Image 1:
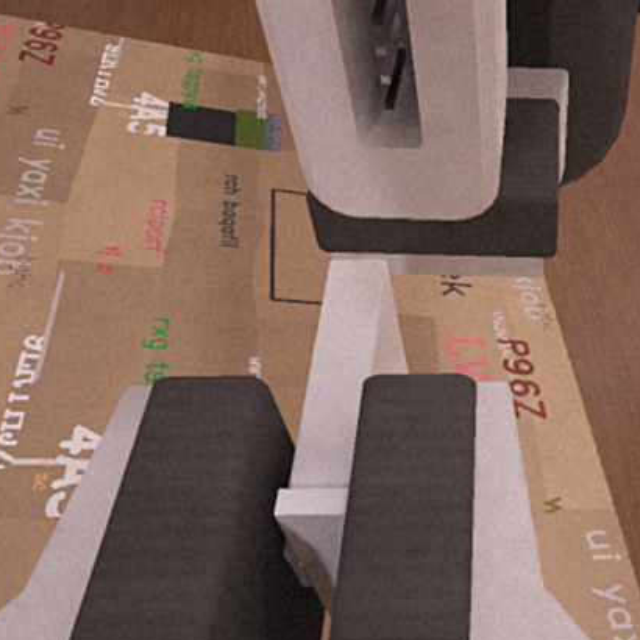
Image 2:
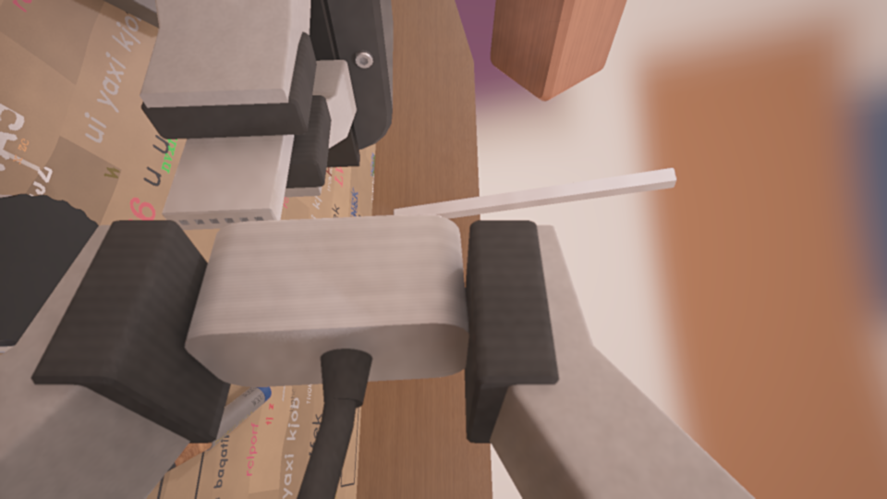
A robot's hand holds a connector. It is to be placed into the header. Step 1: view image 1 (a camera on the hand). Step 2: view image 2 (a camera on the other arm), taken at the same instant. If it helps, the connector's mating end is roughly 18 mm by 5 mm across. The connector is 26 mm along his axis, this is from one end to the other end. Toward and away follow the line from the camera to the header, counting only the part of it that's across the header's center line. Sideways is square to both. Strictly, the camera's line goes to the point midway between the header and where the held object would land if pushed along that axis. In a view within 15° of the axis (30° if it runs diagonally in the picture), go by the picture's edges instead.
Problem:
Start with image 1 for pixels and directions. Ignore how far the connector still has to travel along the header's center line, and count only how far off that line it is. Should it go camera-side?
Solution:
Yes.
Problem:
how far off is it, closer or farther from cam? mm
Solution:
farther, 22.8 mm
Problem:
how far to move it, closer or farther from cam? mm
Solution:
closer, 22.8 mm
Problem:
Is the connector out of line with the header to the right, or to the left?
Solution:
right
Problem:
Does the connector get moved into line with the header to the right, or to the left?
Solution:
left
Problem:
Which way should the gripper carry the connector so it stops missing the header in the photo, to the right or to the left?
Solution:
It should carry it to the left.
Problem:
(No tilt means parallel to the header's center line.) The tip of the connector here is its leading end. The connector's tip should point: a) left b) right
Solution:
b
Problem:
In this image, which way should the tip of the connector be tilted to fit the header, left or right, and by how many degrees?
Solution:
Right, 3 degrees
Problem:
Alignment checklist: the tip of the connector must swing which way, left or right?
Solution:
right
